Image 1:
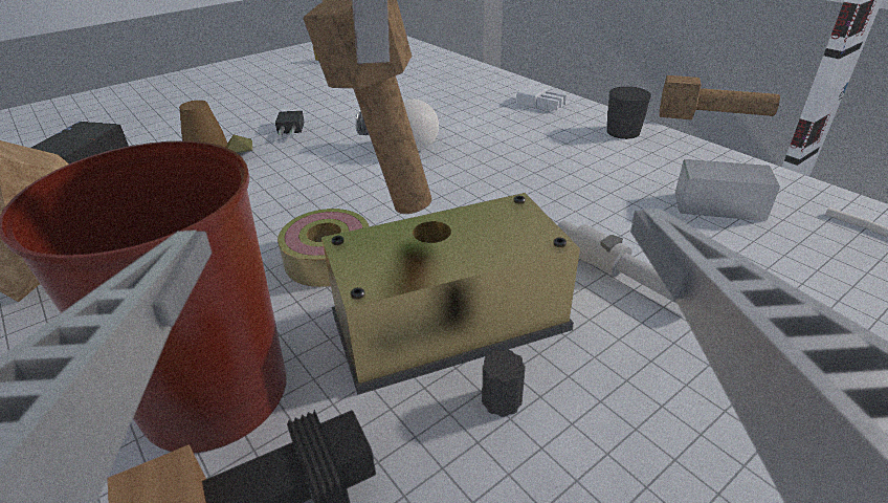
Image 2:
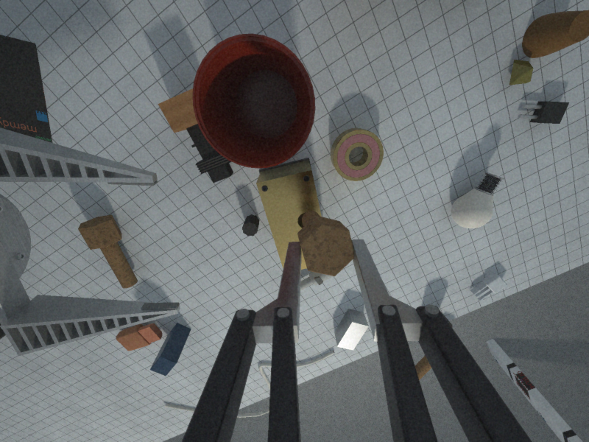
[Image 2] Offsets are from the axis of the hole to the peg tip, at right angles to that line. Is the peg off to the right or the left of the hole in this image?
The right

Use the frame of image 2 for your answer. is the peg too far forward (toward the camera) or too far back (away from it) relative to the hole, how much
too far forward, 5.8 mm

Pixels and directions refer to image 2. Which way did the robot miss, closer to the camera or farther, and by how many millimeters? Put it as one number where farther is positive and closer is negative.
-5.8 mm

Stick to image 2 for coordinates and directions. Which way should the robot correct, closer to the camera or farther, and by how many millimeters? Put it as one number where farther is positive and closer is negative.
+5.8 mm

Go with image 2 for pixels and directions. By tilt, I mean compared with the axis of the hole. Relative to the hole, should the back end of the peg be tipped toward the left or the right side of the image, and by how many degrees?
Toward the left side, 4 degrees

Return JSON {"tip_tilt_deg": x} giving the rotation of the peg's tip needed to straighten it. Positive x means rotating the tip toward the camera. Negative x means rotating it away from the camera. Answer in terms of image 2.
{"tip_tilt_deg": 12}
